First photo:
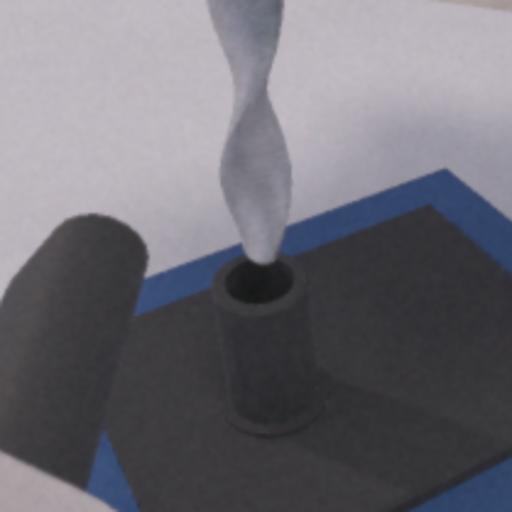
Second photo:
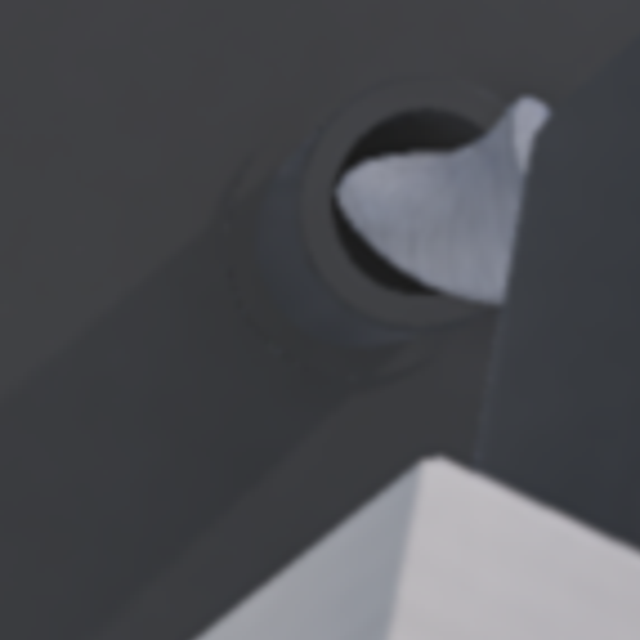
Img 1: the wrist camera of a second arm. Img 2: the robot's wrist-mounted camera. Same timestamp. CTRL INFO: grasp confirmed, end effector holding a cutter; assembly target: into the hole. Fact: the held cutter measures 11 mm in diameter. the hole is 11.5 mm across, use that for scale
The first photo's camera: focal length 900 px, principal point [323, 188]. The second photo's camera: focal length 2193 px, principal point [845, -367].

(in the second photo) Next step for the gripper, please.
Swing the cutter's back end 13° to the left and 5° toward the top of the picture, pivoting on its leading end. Shift the cutter 1 mm to the right and 1 mm toward the top of the picture. Then slide it straight in.

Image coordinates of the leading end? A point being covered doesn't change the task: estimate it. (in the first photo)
[260, 249]

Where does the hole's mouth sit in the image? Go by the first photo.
[259, 280]

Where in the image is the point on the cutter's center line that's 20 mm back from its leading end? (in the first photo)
[252, 127]

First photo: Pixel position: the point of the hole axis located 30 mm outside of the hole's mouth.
[239, 120]

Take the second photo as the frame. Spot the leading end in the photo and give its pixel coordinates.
[425, 197]

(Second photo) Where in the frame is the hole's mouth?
[424, 200]

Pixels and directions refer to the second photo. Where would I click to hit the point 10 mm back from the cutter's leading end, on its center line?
[492, 199]

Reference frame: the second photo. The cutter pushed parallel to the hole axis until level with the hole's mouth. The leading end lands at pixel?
[407, 208]

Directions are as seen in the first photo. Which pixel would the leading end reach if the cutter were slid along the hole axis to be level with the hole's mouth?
[264, 283]

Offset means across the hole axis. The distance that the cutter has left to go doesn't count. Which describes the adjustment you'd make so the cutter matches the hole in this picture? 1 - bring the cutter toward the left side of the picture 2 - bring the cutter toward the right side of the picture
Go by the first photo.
1

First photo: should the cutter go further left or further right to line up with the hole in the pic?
further left
